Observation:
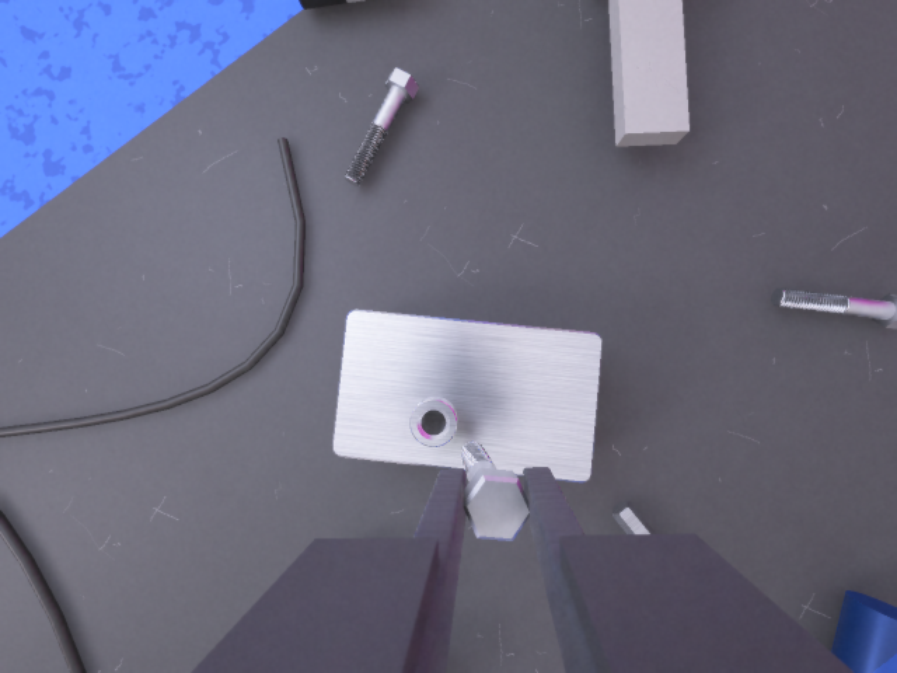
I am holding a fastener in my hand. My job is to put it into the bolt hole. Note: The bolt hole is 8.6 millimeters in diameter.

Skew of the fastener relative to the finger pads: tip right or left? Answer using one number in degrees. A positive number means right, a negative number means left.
-8
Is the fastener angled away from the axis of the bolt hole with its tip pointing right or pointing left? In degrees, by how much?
Left, 4°
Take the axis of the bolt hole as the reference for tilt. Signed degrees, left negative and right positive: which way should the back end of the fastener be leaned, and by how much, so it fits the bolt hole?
-4°
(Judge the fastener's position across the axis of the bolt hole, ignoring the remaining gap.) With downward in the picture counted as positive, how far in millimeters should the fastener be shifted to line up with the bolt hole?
-8.3 mm
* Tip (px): [472, 453]
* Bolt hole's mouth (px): [433, 423]
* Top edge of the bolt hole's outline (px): [433, 410]
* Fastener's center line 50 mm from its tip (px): [496, 505]
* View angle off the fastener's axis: 13°
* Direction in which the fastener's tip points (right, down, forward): [-0.04, 0.06, 1.00]
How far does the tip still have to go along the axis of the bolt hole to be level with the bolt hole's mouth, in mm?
Unclear from nearly end-on: roughly 3 to 19 mm. A side view would help.
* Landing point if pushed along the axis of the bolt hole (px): [472, 448]
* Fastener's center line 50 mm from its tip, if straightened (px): [480, 508]
